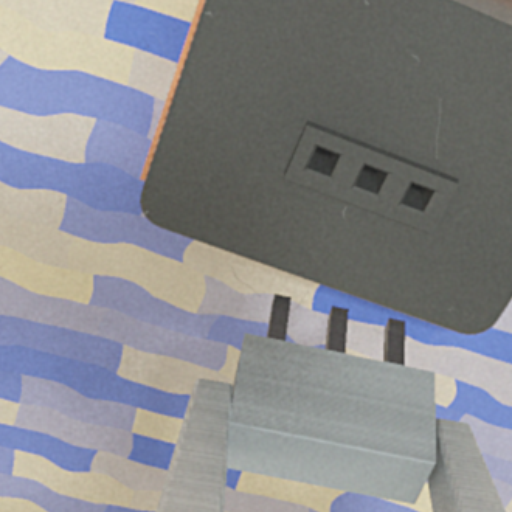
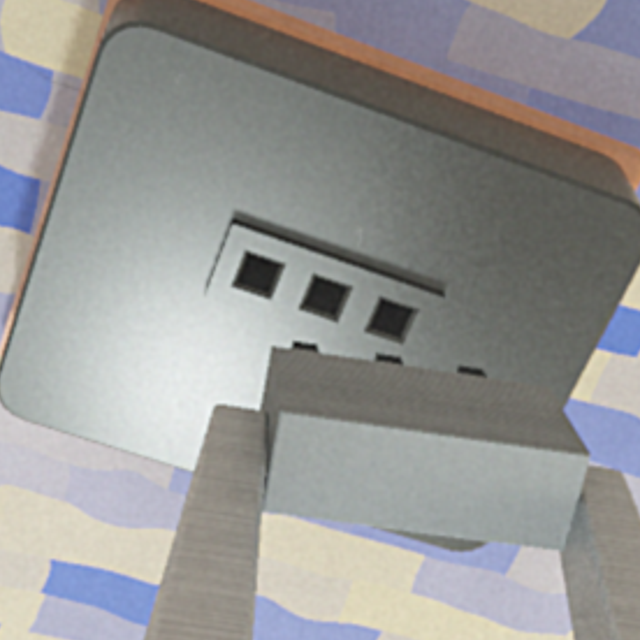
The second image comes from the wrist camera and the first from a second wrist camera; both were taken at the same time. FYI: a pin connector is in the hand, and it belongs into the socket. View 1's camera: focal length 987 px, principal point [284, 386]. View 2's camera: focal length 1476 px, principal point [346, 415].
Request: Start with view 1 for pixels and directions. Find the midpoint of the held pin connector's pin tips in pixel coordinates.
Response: [338, 313]
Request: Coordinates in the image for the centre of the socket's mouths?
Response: [371, 181]
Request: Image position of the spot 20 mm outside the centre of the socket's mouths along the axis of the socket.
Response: [374, 224]
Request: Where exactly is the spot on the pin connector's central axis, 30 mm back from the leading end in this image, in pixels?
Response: [328, 423]
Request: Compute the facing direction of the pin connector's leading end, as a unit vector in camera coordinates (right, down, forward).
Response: [0.10, -0.73, 0.67]
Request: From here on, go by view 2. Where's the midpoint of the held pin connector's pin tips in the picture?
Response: [385, 366]
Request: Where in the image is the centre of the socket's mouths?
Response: [325, 298]
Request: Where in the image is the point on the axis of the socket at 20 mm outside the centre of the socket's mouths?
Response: [328, 353]
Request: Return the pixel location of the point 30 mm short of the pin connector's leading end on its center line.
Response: [415, 450]
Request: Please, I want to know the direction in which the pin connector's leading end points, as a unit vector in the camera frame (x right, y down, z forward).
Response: [-0.10, -0.37, 0.92]
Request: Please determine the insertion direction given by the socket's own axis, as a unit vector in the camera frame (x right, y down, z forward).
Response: [-0.03, -0.50, 0.86]
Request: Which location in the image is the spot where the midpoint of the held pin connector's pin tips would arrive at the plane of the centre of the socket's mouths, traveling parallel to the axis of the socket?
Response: [371, 249]
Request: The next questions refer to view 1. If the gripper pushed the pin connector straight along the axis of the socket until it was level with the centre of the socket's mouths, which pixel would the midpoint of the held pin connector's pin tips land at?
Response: [337, 214]
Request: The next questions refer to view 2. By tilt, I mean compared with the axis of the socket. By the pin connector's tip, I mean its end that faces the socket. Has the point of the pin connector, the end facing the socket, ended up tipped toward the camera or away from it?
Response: Away from it
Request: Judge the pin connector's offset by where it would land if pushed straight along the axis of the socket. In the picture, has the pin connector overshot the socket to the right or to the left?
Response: It has overshot to the right.
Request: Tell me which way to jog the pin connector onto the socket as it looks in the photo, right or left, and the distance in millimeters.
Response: Left, 8.4 millimeters
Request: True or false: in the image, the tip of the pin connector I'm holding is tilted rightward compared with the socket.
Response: False
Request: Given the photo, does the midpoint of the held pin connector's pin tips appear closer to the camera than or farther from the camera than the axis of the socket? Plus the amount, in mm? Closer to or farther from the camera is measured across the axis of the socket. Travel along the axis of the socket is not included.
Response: Closer, 8.2 mm
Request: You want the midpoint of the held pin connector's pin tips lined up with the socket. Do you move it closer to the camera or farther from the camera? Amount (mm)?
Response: Farther, 8.2 mm
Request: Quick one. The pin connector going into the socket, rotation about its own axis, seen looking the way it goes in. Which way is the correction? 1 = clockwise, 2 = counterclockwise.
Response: 1
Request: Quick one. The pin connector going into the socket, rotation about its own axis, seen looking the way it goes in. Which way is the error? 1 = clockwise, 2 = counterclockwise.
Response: 2
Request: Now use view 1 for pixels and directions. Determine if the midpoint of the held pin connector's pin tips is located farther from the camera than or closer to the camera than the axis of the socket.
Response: Farther
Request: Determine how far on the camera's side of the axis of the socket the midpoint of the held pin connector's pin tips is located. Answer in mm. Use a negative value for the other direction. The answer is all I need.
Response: -8.2
